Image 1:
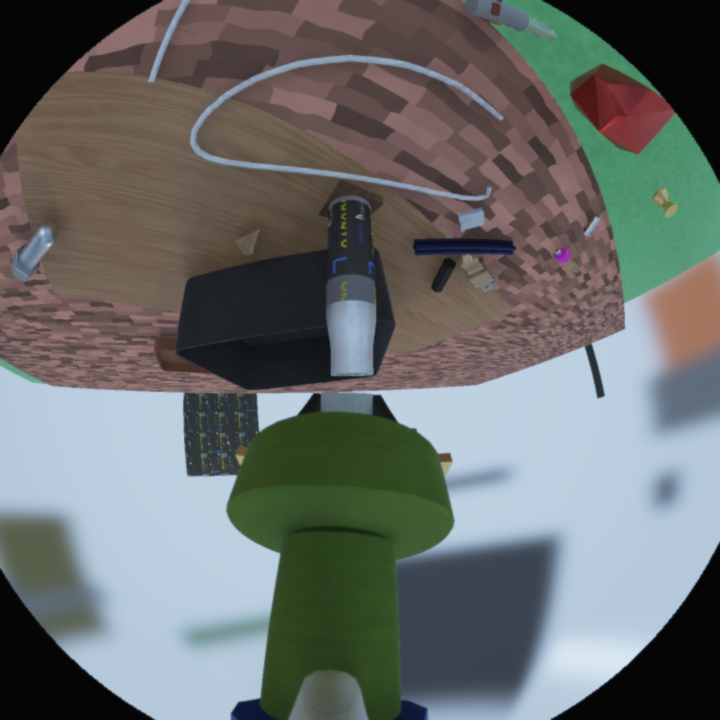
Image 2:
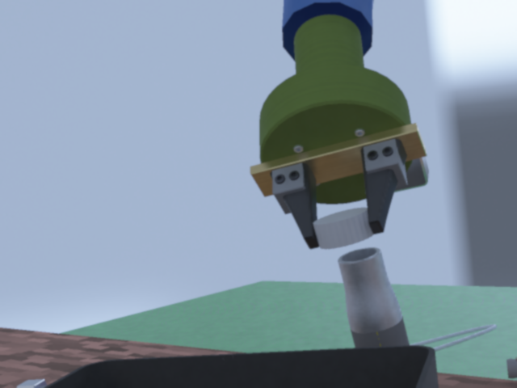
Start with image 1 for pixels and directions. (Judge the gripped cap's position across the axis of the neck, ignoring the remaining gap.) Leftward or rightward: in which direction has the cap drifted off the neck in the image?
Leftward
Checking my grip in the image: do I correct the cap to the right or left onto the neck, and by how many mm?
Right, 3 mm
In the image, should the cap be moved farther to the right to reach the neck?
Yes
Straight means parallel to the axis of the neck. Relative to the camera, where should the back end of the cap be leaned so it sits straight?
Away from the camera
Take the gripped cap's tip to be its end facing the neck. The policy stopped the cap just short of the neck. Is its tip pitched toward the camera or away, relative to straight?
Its tip is pitched away from the camera.
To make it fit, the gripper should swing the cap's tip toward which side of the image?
Left
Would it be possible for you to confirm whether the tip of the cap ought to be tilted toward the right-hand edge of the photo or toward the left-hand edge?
It ought to be tilted toward the left-hand edge.
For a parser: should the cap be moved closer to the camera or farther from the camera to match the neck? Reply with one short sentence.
It should be moved closer to the camera.
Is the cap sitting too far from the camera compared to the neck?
Yes
